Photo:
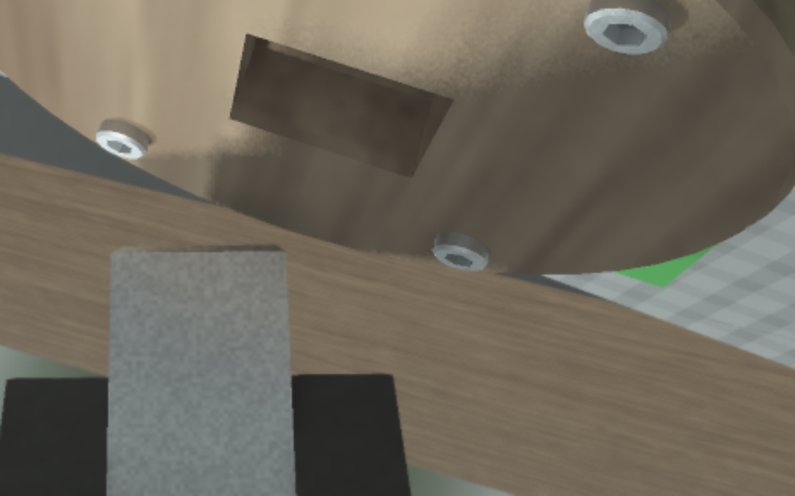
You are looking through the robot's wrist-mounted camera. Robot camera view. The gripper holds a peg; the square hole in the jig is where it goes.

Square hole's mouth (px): (333, 109)
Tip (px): (198, 265)
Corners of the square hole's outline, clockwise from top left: (246, 33), (454, 99), (411, 178), (229, 118)
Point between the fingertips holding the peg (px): (200, 432)
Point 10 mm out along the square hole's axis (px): (303, 209)
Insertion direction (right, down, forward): [0.31, -0.82, 0.48]
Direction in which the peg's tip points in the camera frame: [-0.01, -0.89, 0.45]
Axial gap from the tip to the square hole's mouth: 8.0 mm
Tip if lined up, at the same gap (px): (309, 188)
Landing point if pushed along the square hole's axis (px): (221, 199)
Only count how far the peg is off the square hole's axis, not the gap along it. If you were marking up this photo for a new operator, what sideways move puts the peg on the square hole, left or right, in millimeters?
Right, 7.9 mm
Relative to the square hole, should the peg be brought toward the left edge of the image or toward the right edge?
It should be brought toward the right edge.
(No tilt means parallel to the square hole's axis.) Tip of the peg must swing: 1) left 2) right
2
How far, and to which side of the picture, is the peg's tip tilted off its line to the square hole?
19.1° to the left
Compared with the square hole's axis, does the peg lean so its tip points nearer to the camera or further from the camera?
Nearer
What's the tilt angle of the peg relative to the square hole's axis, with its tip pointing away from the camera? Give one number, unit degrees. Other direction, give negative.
-2.2
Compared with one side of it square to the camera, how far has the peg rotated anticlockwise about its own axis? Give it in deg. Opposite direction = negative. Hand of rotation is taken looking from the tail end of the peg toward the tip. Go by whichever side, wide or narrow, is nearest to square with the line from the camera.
0.0
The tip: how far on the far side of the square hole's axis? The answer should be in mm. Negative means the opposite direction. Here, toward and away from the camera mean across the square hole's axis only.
+31.3
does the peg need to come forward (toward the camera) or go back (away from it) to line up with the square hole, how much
forward, 31.3 mm
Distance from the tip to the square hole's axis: 32.2 mm
